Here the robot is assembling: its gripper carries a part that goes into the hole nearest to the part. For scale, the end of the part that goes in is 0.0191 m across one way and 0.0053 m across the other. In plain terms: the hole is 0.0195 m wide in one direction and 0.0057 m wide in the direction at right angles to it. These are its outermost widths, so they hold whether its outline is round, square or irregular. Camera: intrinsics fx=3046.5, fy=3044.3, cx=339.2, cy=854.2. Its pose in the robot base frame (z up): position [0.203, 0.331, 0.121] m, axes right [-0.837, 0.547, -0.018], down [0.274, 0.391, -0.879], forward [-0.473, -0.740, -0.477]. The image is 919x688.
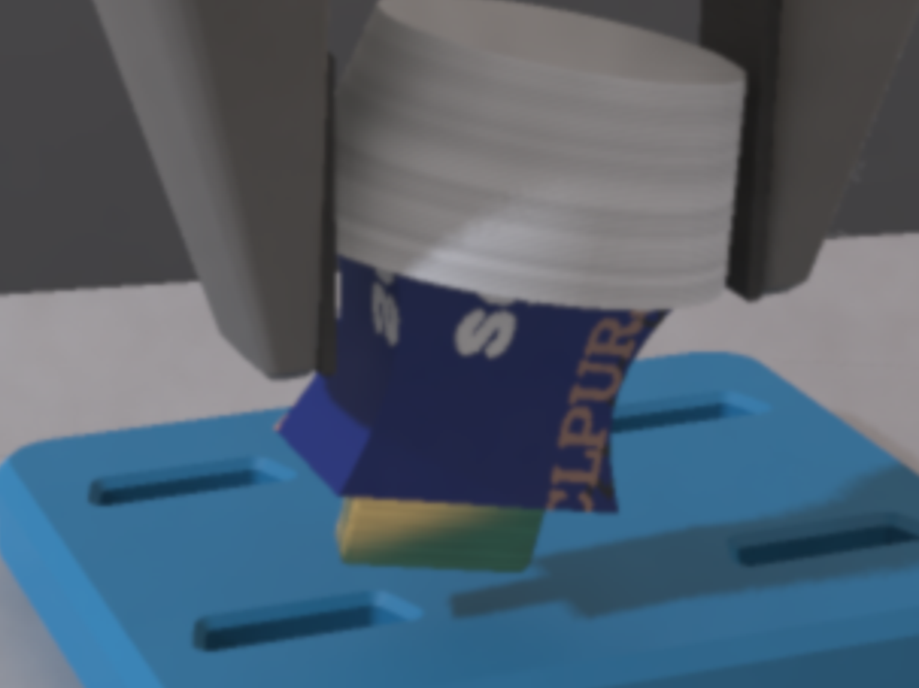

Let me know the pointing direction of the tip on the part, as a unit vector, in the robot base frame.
[0.22, -0.13, -0.97]
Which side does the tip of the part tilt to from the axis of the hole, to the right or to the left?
Left
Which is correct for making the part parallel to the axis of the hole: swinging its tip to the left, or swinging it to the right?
Right
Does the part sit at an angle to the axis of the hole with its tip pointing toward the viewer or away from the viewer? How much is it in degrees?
Toward, 1°
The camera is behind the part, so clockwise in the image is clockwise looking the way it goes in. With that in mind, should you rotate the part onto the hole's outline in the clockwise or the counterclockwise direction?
Rotate it in the clockwise direction.
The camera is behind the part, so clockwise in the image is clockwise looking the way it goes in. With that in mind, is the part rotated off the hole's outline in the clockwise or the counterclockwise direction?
It's rotated off in the counterclockwise direction.
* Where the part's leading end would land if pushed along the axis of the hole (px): (424, 614)
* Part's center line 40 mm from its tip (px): (543, 119)
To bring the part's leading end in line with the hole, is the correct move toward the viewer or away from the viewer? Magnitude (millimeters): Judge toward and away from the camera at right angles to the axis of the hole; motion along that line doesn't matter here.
Toward, 0.6 mm
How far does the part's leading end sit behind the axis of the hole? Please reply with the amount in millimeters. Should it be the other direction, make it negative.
0.6
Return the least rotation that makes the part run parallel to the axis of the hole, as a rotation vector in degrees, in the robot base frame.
[7, 13, 0]
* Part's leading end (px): (423, 556)
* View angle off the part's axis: 69°
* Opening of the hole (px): (301, 619)
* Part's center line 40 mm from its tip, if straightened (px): (421, 107)
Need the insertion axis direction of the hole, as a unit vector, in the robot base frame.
[0.00, 0.00, -1.00]
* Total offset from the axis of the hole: 11.0 mm
